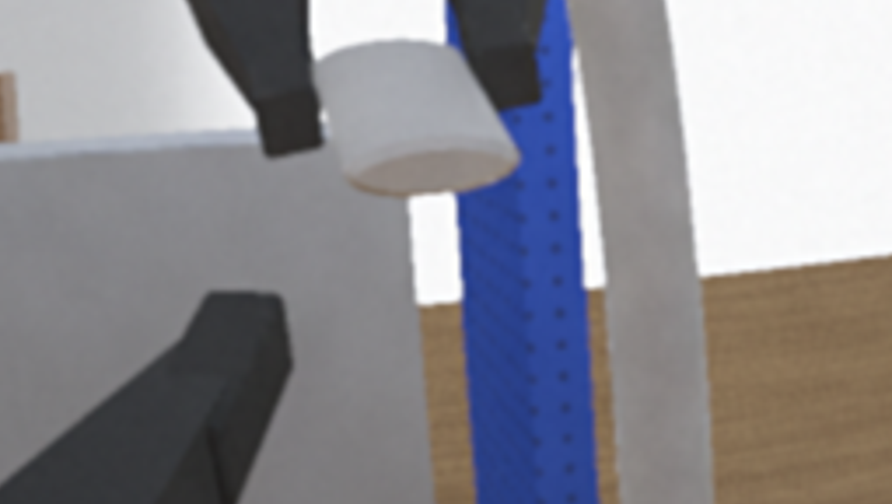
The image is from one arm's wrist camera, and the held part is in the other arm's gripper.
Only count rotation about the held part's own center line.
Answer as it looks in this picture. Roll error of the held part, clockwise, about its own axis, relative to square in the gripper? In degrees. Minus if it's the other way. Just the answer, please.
10
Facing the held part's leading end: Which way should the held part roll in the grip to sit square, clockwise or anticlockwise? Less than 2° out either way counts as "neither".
Anticlockwise
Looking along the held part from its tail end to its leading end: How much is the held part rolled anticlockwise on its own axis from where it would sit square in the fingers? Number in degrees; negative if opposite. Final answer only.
10
